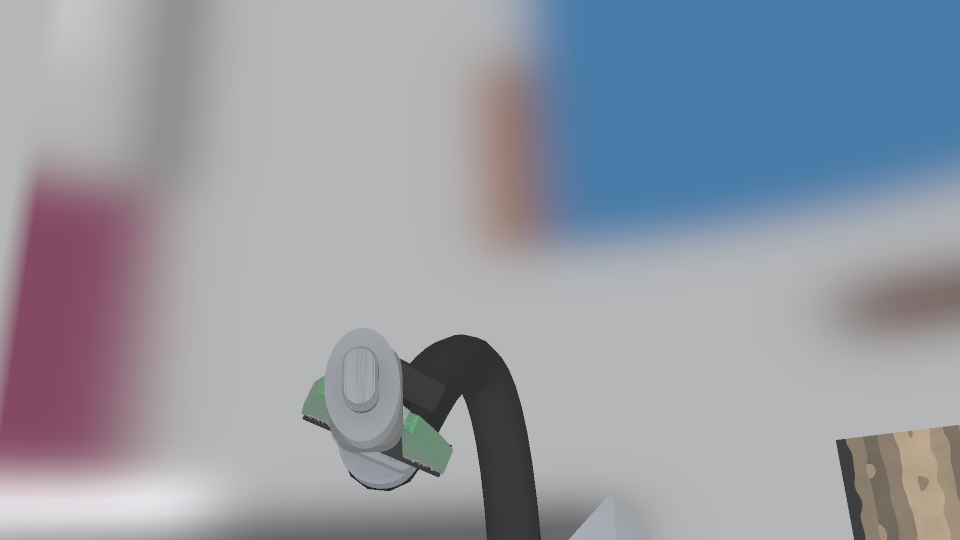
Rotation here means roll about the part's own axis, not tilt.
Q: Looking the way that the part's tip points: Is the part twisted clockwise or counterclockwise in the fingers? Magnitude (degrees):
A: 24.6 degrees clockwise
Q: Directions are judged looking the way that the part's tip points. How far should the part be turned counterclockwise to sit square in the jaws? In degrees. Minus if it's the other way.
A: 24.6
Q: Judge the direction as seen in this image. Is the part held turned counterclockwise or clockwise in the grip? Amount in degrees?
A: 24.6 degrees counterclockwise
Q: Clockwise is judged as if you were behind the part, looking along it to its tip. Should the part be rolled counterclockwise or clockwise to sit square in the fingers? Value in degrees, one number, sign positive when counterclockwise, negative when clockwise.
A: 24.6
